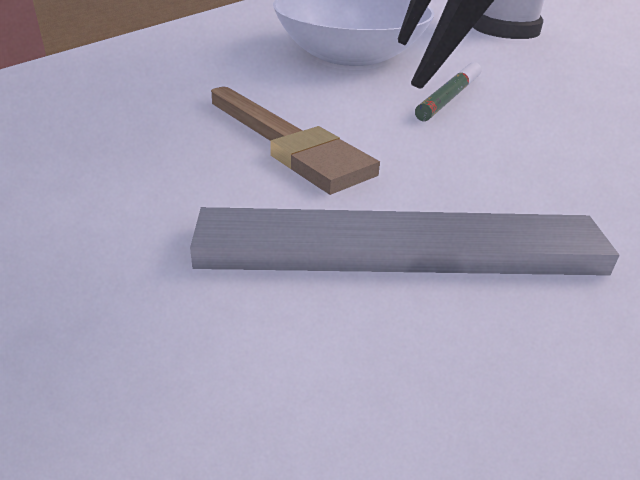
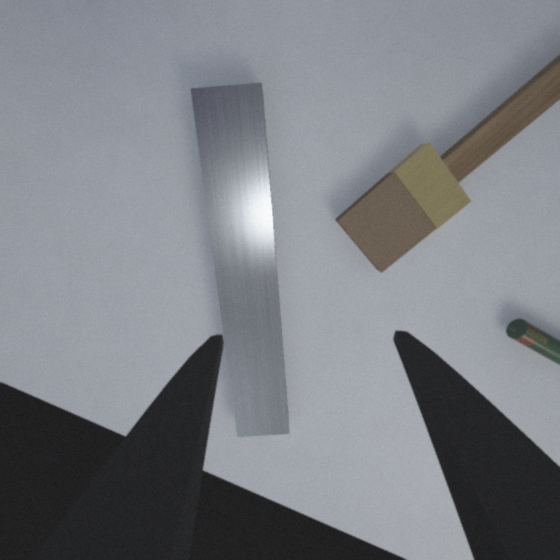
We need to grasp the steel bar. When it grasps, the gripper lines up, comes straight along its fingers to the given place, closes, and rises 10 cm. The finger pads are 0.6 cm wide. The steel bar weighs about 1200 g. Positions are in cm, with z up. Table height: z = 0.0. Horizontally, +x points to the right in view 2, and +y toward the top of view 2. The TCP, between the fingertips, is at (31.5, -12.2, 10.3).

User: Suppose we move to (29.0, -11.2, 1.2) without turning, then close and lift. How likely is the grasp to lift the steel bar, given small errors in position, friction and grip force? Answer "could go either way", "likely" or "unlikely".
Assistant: could go either way

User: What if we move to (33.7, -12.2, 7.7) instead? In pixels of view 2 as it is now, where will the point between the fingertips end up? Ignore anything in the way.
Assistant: (348, 312)

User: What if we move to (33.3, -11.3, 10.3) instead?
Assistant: (354, 314)
